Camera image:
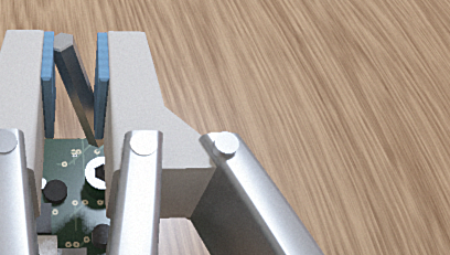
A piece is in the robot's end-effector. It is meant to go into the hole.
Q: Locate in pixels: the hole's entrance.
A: [103, 172]
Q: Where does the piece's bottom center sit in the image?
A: [98, 139]
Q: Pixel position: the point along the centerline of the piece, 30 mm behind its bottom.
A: [69, 64]
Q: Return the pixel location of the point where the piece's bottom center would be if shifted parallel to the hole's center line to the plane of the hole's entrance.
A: [95, 174]
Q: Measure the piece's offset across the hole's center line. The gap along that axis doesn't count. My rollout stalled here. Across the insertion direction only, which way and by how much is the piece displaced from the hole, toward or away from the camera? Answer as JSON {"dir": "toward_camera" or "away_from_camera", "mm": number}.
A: {"dir": "toward_camera", "mm": 0.8}
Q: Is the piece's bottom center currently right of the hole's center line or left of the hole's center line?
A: Left
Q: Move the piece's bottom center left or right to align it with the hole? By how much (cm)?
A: Right, 0.25 cm
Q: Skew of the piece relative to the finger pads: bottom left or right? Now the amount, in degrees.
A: Right, 15°
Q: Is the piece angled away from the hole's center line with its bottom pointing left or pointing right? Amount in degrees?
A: Right, 16°
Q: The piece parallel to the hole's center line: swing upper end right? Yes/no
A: Yes
